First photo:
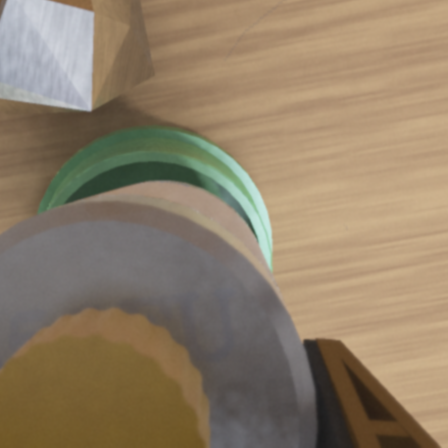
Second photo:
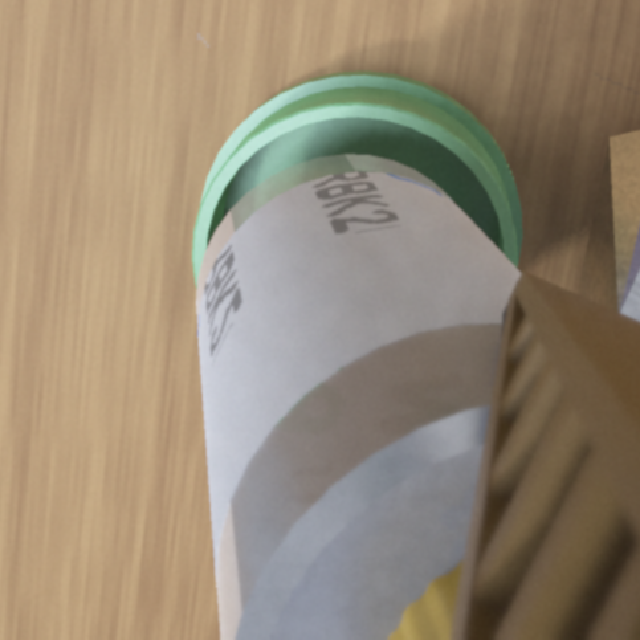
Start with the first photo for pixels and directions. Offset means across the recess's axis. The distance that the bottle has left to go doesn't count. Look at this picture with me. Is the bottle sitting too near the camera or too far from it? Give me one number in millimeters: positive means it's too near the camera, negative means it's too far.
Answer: -1.3 mm
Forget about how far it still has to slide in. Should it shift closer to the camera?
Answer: Yes
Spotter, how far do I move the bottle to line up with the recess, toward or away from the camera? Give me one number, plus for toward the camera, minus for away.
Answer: +1.3 mm
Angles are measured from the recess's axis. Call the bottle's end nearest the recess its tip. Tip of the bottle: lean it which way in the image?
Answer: Left
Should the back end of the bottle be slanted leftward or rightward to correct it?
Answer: It should be slanted rightward.
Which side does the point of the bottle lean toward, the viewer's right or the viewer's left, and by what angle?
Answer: The viewer's right, 5°
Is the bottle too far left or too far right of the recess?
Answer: right
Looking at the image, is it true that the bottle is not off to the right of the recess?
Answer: No
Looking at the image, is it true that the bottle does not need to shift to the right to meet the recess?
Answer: Yes
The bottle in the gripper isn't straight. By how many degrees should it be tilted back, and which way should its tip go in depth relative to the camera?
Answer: 14°, tip toward the camera
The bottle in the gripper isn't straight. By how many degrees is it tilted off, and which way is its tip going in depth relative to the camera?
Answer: 14°, tip away from the camera
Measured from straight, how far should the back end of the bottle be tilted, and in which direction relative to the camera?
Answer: 14°, away from the camera
